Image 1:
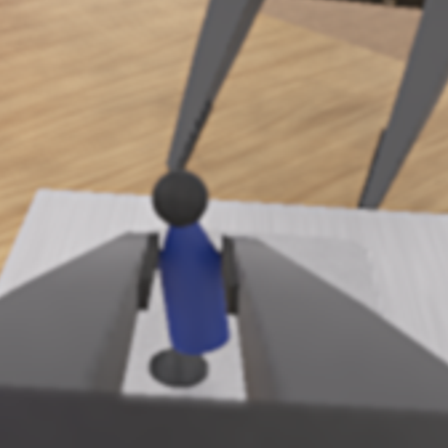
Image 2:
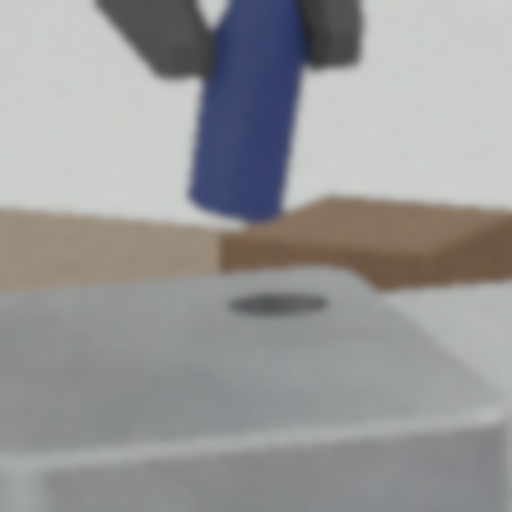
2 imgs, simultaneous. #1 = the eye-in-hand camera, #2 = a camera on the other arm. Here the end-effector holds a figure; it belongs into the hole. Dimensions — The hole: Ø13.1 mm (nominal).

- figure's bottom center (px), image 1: [200, 339]
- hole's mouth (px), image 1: [178, 367]
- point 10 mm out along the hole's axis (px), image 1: [180, 329]
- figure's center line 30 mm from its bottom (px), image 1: [180, 202]
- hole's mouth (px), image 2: [278, 304]
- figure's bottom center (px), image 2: [234, 208]
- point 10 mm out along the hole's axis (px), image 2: [275, 219]
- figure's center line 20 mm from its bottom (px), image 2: [258, 33]
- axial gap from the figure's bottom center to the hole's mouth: 11 mm
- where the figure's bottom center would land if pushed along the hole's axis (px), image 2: [238, 300]
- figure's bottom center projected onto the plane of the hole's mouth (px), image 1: [198, 381]
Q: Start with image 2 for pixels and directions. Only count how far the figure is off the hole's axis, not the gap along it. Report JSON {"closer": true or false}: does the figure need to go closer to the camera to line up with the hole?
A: {"closer": true}
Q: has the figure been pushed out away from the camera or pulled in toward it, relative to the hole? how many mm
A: pushed out away from the camera, 3 mm
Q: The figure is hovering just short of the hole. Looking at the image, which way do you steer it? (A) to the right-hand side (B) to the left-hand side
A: A
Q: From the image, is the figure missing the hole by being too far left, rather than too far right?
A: Yes
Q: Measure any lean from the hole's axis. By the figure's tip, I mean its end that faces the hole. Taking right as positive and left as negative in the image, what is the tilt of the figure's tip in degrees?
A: -11°
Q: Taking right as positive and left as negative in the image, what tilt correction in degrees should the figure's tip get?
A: 11°
